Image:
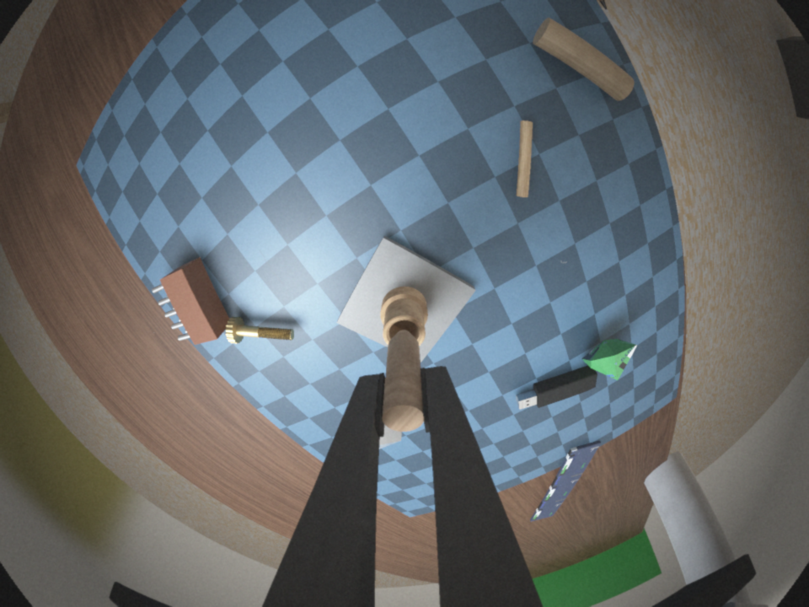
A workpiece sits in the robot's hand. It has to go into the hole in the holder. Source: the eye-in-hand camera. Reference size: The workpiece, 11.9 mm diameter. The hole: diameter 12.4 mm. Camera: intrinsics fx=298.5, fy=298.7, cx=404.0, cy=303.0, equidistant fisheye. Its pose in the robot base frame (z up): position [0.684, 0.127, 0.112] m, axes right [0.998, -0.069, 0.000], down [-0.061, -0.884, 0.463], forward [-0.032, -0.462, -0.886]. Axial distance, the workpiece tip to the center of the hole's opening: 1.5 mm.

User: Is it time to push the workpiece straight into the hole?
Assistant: Yes. It's lined up and straight, so guide it straight in.
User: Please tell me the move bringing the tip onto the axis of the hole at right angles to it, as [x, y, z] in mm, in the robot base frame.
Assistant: [0.2, 0.0, 0.0]
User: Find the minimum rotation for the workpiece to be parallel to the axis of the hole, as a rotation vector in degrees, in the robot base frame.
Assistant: [0, 0, 0]
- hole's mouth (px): (404, 334)
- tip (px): (403, 336)
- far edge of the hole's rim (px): (404, 347)
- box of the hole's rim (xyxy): [388, 321, 419, 347]
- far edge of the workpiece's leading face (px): (403, 343)
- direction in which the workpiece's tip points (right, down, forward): [0.00, -0.46, 0.89]
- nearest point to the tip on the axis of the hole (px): (404, 336)
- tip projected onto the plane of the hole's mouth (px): (403, 334)
